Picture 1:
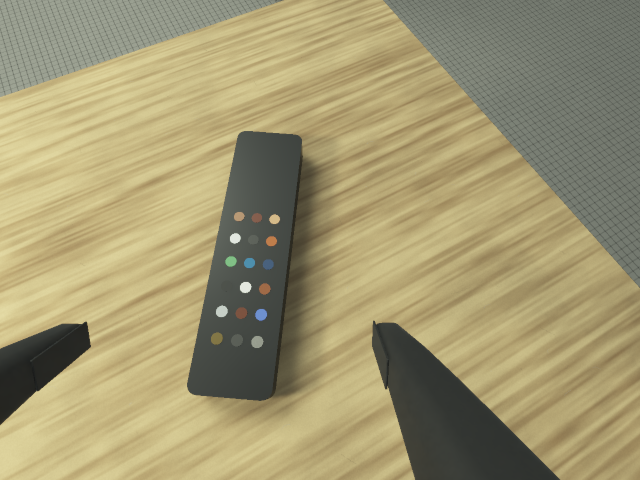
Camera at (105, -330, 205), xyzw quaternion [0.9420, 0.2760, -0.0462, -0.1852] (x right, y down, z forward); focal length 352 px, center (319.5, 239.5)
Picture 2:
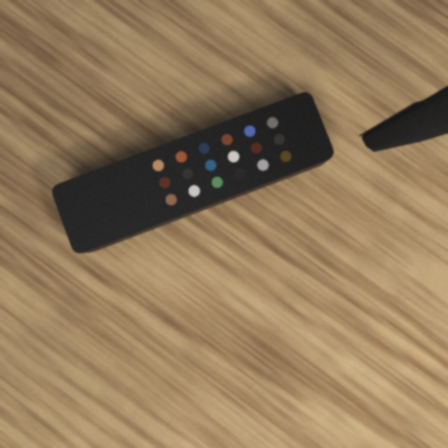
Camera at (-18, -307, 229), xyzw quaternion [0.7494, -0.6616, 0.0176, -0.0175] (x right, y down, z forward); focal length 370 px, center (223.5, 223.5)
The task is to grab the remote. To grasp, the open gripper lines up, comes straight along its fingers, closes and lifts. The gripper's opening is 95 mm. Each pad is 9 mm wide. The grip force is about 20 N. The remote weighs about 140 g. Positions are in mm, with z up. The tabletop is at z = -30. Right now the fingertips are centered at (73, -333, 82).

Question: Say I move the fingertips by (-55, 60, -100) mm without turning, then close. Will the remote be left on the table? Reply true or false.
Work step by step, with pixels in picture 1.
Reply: Open fingertips: (184, 232) and (323, 232)
Their height above the table: 12 mm
Way in: clear.
The fingers overlap it by 12 mm from their tips.
Width at the pads: 48 mm
Once gripped, the pads press on it about 5° from head-on.
Weight: about 140 g
Center of mass: (254, 250)
The pads can hold that.
Answer: false
